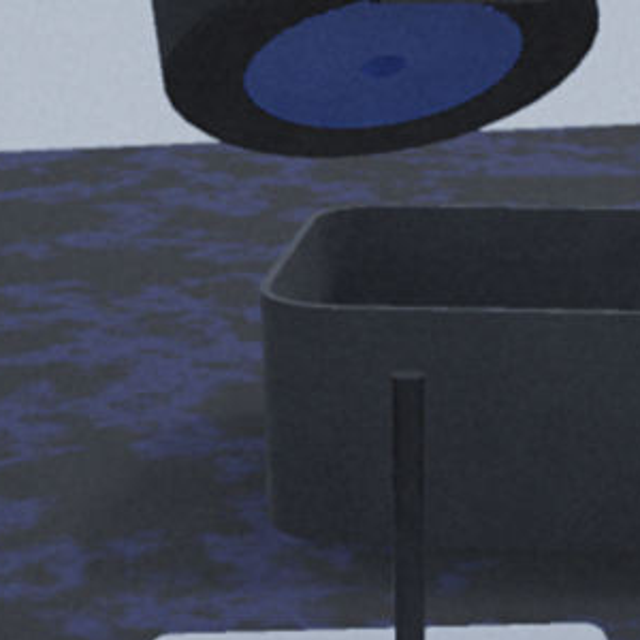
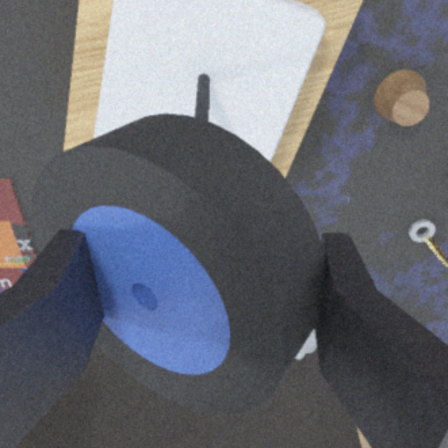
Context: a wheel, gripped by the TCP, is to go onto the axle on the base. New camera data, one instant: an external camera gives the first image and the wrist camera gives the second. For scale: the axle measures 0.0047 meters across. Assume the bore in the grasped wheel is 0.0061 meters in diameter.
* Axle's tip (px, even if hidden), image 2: (200, 143)
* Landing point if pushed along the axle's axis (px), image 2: (205, 154)
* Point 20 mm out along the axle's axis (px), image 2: (198, 179)
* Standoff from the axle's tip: 4.24 cm
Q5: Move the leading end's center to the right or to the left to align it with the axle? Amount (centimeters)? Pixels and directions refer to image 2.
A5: Left, 0.15 cm
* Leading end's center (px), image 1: (384, 66)
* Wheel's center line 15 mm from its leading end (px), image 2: (156, 286)
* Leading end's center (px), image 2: (201, 247)
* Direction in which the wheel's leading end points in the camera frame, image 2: [0.49, -0.49, 0.72]
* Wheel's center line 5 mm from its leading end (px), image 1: (378, 31)
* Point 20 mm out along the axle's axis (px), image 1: (407, 232)
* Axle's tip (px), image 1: (408, 374)
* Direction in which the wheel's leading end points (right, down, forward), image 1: [0.16, 0.97, -0.18]
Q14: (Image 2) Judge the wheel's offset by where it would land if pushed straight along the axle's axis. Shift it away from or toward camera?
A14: Toward
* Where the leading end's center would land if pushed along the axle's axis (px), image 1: (387, 379)
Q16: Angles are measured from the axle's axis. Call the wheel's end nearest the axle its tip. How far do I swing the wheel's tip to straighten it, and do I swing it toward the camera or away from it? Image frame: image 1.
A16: 33°, away from the camera
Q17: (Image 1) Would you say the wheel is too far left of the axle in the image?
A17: Yes
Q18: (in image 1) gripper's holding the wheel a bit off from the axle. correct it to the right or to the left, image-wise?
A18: to the right
